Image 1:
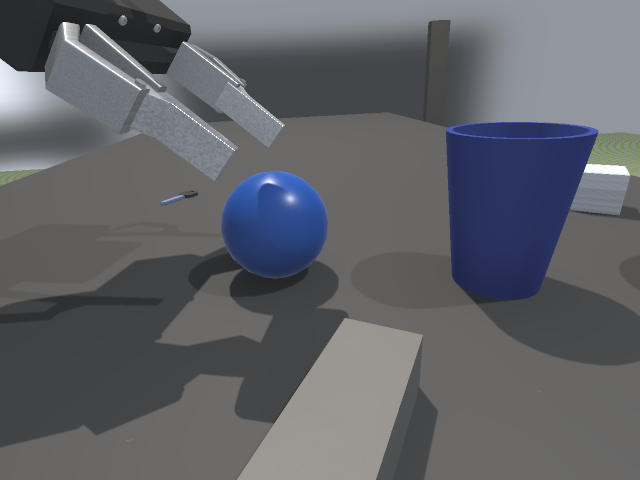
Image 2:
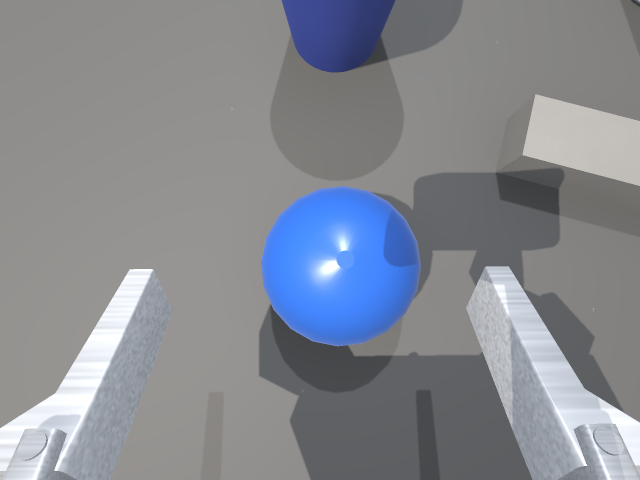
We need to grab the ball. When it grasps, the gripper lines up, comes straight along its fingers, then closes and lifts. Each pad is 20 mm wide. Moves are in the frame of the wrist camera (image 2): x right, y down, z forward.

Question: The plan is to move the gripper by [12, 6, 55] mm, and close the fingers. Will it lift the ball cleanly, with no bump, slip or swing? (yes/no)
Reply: yes
